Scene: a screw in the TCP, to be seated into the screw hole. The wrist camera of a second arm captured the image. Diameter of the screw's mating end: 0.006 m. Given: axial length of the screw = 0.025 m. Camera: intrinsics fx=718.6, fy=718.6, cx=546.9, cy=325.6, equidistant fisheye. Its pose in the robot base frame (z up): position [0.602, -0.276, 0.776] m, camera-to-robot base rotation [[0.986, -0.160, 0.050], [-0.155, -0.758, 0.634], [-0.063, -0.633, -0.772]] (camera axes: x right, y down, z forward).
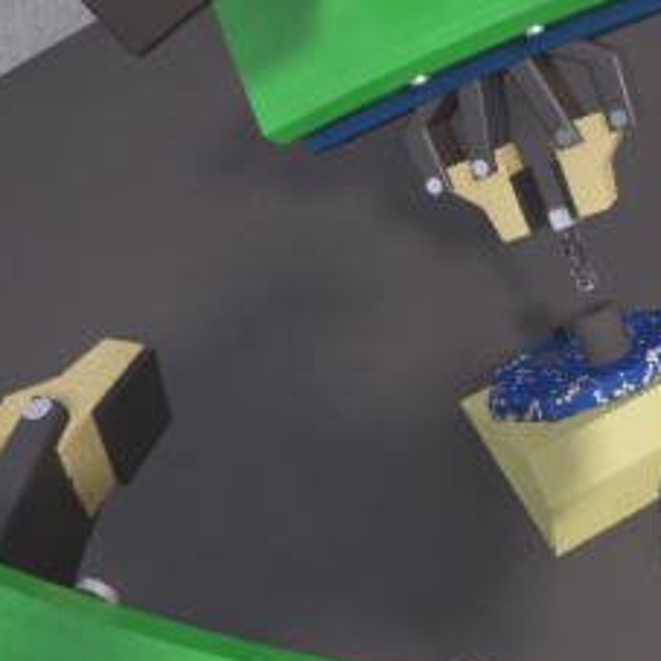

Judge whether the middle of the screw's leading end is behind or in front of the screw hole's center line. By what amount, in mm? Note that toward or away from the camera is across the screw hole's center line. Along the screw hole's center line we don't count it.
Hard to tell from this view: probably between 9 mm in front and 7 mm behind. A closer look or another angle would help.
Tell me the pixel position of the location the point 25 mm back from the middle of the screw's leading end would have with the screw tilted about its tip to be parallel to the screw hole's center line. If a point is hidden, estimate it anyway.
(557, 206)
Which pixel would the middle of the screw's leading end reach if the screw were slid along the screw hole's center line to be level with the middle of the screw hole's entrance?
(595, 304)
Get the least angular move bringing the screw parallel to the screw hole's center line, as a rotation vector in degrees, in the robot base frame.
[-3, -1, 0]
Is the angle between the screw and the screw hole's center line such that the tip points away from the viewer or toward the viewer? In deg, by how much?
Hard to tell from this view: somewhere between 6° toward and 28° away. A closer look or another angle would help.
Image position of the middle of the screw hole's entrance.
(591, 309)
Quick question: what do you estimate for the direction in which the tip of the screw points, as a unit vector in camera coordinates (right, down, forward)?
[0.35, 0.89, 0.28]
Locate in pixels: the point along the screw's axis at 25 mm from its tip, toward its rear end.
(558, 206)
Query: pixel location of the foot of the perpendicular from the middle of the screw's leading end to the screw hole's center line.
(583, 291)
